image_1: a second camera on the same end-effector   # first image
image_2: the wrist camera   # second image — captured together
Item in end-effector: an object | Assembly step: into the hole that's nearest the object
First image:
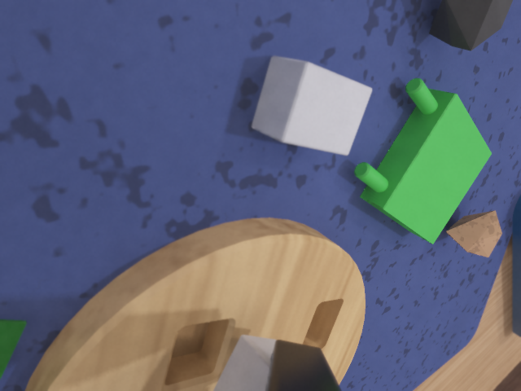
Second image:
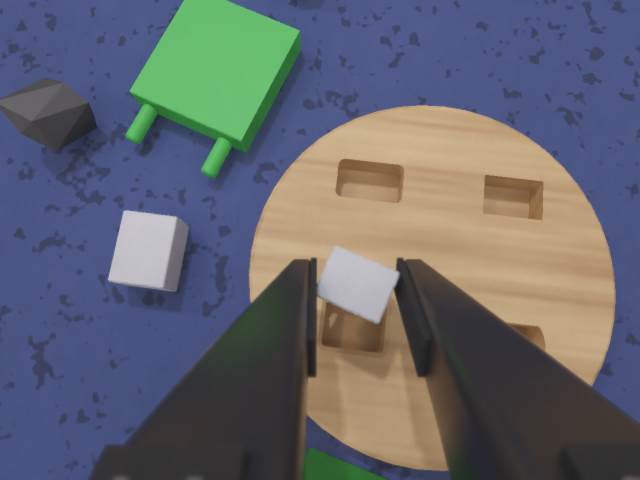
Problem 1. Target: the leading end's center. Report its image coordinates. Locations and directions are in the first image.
[244, 365]
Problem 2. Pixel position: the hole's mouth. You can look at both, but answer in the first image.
[199, 355]
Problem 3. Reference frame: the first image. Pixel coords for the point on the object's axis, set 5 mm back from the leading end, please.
[254, 377]
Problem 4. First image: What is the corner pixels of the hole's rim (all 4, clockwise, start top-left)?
[181, 330], [232, 321], [215, 376], [165, 390]
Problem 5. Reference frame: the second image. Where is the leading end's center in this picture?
[358, 290]
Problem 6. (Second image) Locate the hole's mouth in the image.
[354, 325]
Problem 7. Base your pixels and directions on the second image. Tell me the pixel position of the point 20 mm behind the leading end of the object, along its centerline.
[356, 285]
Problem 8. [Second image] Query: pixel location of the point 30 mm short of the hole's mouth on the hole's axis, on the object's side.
[363, 323]
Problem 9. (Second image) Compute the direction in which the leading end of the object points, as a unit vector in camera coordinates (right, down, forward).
[0.11, 0.19, 0.98]
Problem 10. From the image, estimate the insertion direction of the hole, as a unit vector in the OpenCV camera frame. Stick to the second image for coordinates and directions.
[0.00, 0.20, 0.98]
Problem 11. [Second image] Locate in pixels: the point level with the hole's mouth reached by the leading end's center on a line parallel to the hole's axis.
[356, 292]
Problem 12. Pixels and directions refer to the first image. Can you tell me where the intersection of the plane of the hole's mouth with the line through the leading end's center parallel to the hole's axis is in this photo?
[231, 346]
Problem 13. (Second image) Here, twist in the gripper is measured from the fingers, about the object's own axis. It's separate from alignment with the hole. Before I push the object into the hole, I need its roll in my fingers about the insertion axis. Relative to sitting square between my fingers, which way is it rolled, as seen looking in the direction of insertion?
Clockwise
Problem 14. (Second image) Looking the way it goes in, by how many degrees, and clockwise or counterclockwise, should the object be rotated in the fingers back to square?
It should be rotated 24° counterclockwise back to square.
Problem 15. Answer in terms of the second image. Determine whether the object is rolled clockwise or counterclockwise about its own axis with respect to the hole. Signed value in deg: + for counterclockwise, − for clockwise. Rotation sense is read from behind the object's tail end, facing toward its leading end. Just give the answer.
-17
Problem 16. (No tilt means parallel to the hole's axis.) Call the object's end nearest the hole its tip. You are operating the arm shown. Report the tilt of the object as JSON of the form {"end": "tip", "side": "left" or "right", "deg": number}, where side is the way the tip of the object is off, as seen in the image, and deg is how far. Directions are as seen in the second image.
{"end": "tip", "side": "right", "deg": 7}
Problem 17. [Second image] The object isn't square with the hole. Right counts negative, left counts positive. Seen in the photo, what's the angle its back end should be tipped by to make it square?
-7°
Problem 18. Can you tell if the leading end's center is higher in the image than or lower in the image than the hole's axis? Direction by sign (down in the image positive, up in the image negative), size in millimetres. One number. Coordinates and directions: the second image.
-10.4
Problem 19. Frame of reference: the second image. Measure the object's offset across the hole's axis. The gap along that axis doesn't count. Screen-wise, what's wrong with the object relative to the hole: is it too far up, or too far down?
It's too far up on the screen.
